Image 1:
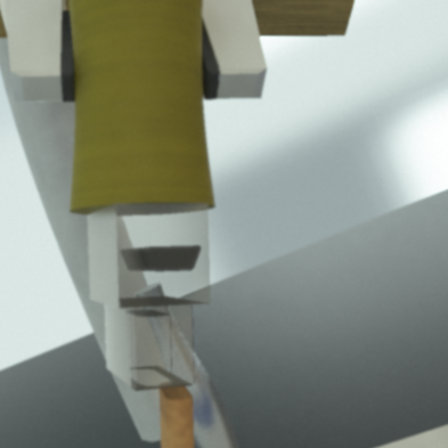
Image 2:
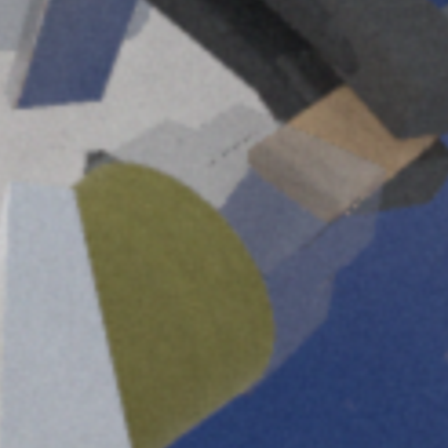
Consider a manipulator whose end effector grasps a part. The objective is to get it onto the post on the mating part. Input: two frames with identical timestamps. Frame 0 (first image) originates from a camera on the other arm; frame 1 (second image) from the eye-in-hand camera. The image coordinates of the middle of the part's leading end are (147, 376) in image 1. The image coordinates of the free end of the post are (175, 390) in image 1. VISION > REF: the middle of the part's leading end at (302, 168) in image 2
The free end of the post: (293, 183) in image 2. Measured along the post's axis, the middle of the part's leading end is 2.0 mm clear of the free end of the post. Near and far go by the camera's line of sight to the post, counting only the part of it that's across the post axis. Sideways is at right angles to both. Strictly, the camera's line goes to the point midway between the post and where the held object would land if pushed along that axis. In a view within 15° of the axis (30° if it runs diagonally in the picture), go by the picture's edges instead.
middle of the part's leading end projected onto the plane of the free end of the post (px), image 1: (147, 390)
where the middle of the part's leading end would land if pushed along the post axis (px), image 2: (312, 161)
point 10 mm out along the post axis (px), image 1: (172, 321)
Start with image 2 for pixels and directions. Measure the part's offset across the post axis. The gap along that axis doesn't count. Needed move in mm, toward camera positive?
-4 mm
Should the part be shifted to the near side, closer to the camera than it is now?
No
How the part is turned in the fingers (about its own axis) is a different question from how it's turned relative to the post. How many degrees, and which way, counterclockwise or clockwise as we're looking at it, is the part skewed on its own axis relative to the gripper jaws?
11.5 degrees counterclockwise
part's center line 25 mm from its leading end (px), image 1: (142, 202)
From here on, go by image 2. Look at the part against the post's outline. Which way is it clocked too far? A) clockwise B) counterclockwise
B
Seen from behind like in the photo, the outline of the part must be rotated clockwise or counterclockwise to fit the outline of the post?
clockwise
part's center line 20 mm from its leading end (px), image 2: (187, 255)
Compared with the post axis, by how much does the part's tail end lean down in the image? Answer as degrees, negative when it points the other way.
+0.7
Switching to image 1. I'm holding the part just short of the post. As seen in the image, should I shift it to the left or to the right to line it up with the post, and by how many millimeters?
To the right, 4 mm
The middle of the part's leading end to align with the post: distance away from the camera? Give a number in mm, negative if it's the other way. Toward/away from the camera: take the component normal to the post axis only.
0
